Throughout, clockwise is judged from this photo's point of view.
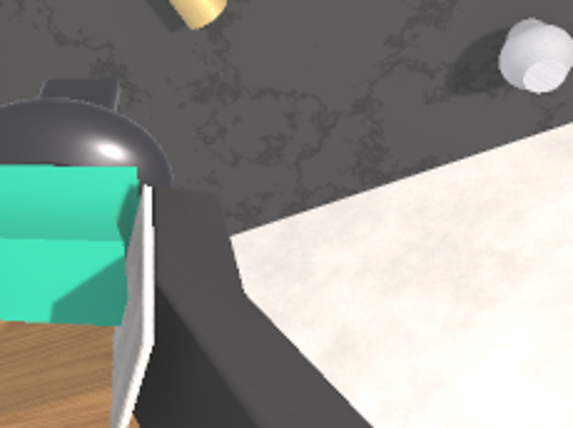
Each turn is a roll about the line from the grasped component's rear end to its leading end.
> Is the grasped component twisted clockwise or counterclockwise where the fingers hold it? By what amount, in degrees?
counterclockwise, 14°
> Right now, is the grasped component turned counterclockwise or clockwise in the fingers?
counterclockwise
